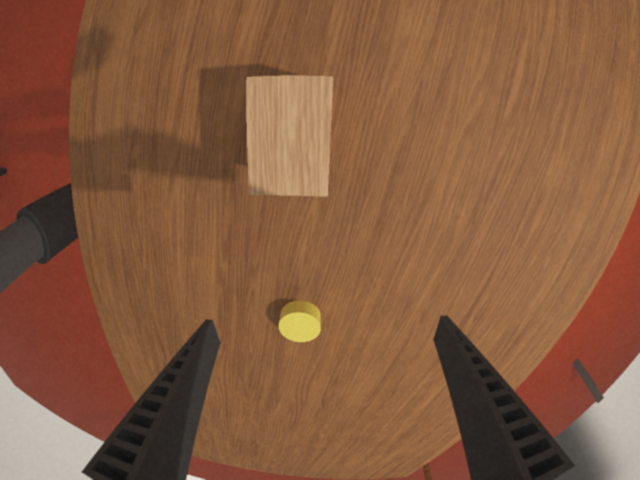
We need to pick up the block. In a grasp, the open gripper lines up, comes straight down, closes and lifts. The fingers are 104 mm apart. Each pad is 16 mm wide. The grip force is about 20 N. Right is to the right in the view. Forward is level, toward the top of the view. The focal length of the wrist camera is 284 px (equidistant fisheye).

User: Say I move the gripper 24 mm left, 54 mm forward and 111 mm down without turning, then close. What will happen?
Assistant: It's held firmly, and lifts cleanly.

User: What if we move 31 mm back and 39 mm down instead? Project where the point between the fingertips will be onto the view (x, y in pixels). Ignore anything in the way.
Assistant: [325, 325]

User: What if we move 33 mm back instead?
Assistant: [325, 376]

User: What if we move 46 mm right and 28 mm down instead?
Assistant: [410, 294]

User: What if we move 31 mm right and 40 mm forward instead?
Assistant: [408, 258]

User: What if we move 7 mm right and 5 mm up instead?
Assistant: [342, 342]

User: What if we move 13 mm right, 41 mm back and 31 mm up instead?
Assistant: [353, 434]

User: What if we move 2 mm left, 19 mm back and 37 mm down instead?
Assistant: [322, 312]

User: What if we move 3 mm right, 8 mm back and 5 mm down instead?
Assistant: [333, 338]
